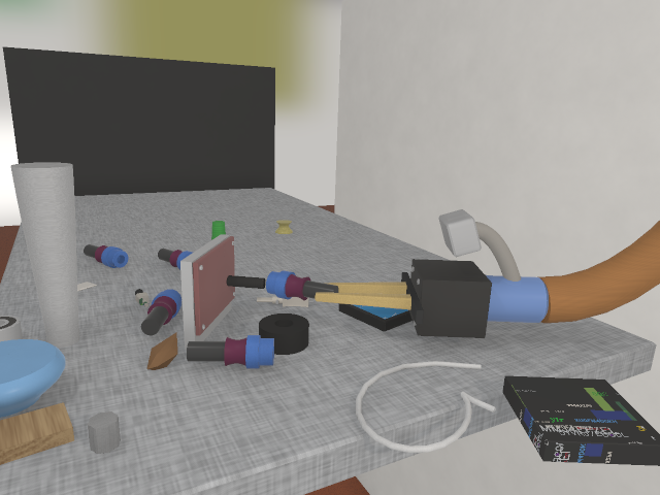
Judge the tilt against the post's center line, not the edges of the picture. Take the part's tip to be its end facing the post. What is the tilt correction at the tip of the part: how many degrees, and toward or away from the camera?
13° toward the camera

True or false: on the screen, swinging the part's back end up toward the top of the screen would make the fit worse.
False

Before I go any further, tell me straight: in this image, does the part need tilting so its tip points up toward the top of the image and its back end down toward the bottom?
No

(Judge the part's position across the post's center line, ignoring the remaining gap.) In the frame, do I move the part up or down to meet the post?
down

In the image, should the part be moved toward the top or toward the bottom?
Bottom

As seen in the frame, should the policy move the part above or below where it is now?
Below
